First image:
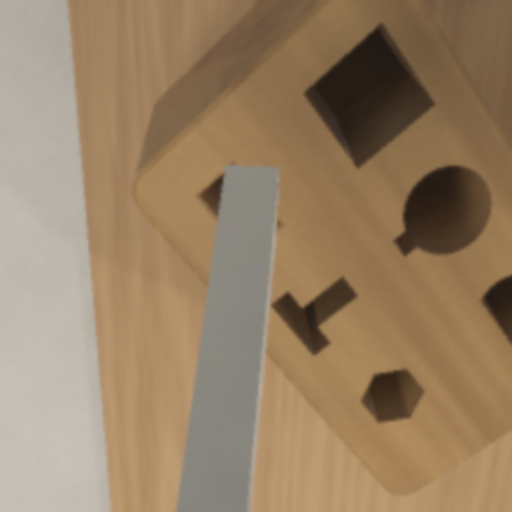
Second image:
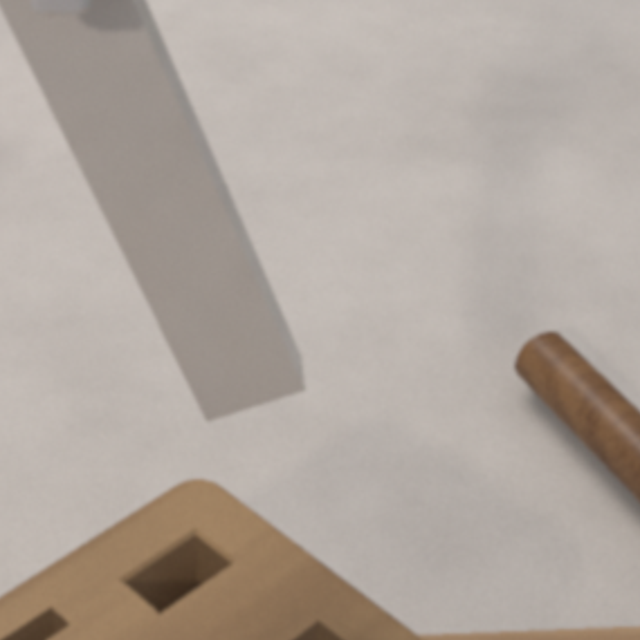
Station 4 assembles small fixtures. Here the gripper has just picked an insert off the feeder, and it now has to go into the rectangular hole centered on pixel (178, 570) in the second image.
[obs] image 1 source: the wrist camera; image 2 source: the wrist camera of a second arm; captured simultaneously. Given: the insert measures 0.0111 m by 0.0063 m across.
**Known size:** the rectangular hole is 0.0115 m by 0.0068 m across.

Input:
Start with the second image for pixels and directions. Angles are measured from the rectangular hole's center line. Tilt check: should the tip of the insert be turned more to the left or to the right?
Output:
left

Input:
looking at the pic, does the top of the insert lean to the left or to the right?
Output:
left

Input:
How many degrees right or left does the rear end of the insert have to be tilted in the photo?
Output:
21° right.

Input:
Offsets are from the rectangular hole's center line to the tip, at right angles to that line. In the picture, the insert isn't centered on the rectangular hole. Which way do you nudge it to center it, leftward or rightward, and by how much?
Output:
Leftward, 9 mm

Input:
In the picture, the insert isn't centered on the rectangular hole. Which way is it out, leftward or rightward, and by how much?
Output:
Rightward, 9 mm

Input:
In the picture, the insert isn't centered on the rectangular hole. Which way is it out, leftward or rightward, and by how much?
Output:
Rightward, 9 mm

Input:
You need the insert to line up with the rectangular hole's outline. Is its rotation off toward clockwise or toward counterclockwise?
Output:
It's off toward clockwise.

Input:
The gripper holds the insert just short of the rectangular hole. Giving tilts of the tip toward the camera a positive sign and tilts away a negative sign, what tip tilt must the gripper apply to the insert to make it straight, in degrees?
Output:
-5°
